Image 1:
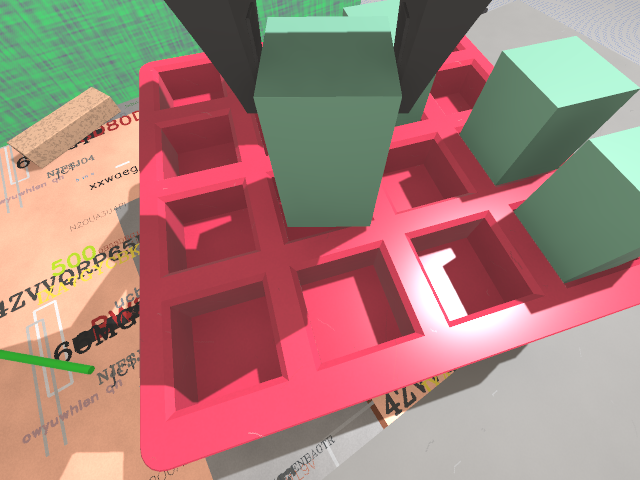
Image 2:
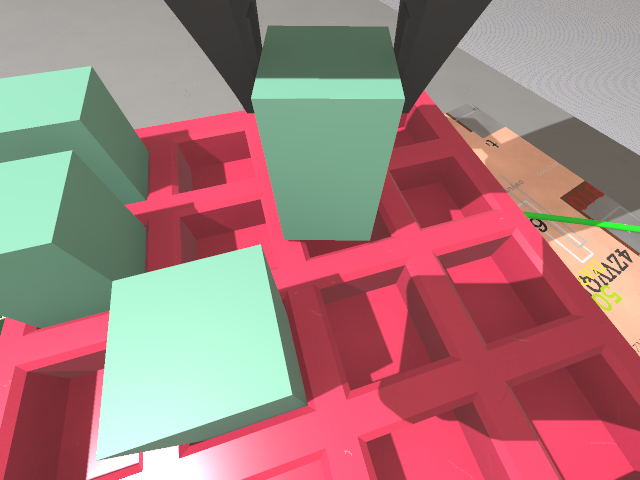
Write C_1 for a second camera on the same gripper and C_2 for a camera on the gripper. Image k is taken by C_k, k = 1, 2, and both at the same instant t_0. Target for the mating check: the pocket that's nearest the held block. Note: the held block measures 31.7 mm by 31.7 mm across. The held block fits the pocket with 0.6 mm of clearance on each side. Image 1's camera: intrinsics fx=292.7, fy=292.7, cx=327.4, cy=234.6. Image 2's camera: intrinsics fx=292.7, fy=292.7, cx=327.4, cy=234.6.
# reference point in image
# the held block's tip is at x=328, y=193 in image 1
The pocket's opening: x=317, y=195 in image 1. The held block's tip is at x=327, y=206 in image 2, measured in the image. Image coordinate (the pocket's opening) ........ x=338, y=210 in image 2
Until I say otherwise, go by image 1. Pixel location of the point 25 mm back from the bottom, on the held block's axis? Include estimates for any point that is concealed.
x=328, y=148
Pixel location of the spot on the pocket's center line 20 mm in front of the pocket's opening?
x=315, y=162
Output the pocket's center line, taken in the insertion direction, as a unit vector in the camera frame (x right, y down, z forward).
[0.01, 0.46, 0.89]
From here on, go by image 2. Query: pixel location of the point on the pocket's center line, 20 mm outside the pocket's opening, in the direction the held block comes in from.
x=341, y=175
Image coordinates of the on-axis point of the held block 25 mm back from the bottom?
x=327, y=159
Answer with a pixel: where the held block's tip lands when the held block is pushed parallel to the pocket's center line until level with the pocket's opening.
x=327, y=209
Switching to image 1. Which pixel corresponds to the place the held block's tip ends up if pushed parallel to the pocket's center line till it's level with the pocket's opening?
x=328, y=196
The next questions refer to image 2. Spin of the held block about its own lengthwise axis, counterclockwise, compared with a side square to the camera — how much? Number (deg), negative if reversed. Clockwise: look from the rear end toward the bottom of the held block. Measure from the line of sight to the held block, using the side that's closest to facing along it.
0
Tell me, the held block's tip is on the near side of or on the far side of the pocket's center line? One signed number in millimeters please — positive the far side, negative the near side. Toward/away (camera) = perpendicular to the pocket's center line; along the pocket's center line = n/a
0
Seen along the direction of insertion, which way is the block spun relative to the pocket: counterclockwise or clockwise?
It's spun clockwise.
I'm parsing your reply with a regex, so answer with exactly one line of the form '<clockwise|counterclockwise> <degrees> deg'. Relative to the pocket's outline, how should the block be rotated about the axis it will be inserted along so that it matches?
counterclockwise 17 deg
